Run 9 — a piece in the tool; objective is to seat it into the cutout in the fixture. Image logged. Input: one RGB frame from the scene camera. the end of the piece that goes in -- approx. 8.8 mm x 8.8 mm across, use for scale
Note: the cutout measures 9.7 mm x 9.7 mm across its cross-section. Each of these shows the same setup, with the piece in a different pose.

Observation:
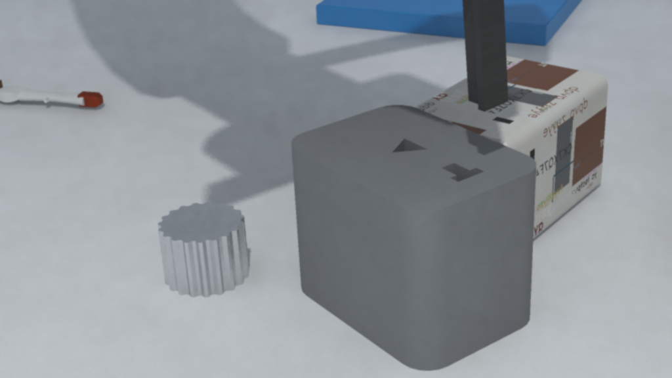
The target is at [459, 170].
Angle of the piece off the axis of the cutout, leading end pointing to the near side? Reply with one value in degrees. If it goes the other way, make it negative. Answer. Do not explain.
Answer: -1
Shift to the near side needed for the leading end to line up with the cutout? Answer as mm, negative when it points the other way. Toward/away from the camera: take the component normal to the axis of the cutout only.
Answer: +4
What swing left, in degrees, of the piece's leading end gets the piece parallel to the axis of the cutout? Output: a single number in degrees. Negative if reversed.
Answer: +4
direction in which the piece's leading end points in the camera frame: [0.11, 0.89, 0.45]

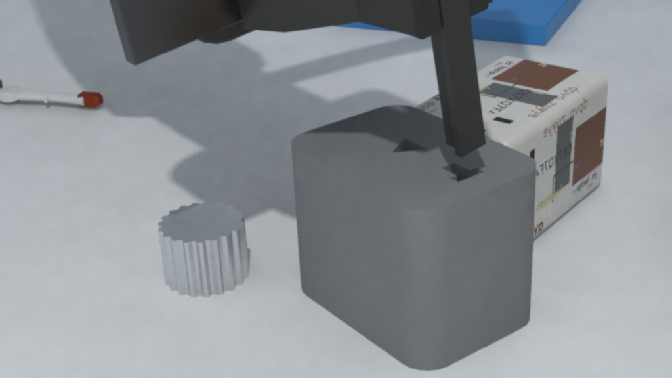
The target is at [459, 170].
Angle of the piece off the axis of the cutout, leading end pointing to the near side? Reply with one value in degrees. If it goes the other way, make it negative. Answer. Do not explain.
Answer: -6
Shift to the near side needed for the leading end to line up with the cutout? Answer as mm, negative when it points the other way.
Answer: -3
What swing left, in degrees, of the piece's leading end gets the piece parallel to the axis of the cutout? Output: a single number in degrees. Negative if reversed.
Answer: +7
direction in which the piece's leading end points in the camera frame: [0.18, 0.84, 0.51]

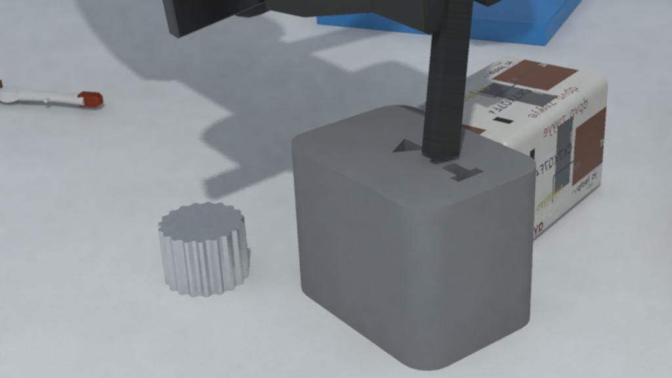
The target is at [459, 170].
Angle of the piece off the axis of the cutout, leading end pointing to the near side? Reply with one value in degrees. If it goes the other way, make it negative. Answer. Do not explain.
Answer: +21
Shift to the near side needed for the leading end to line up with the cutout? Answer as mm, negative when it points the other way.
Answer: +8
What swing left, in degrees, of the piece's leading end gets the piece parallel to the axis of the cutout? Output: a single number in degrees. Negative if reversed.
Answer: -5
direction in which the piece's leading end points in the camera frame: [-0.08, 0.99, 0.11]

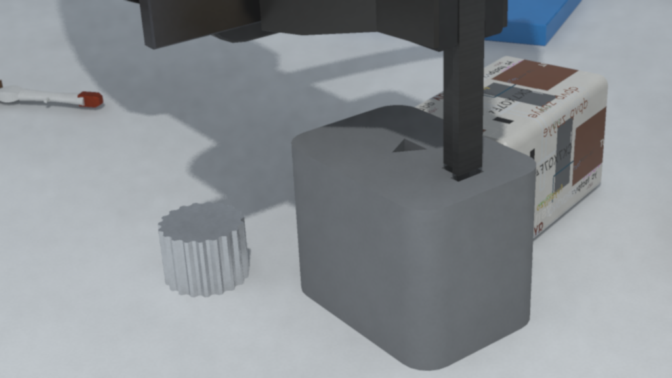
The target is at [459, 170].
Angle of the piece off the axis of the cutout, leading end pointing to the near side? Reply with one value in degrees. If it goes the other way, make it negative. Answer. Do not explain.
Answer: 0
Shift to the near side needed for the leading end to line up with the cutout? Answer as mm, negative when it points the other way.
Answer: 0
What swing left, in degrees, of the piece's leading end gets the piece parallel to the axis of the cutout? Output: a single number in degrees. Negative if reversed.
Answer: 0
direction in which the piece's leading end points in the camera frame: [0.05, 0.90, 0.44]
